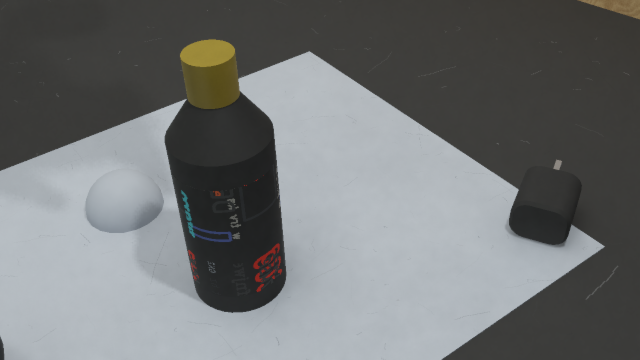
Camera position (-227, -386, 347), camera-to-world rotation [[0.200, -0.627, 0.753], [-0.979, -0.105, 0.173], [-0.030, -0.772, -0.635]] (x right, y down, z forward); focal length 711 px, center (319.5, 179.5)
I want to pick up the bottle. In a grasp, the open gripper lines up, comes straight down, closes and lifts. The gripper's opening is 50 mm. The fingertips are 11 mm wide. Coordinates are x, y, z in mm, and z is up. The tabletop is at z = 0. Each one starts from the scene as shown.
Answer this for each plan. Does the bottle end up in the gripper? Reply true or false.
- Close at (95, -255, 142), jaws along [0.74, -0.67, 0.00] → false
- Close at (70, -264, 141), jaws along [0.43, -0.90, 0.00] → true
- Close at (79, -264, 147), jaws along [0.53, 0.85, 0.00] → true
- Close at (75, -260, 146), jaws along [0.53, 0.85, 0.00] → true
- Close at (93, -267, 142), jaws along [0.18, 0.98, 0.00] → false
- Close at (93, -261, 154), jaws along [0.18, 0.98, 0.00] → false
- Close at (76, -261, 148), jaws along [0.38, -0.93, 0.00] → true
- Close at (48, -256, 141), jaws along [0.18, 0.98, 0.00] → false
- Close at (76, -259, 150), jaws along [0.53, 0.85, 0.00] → true
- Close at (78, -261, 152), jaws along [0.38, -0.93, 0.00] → true
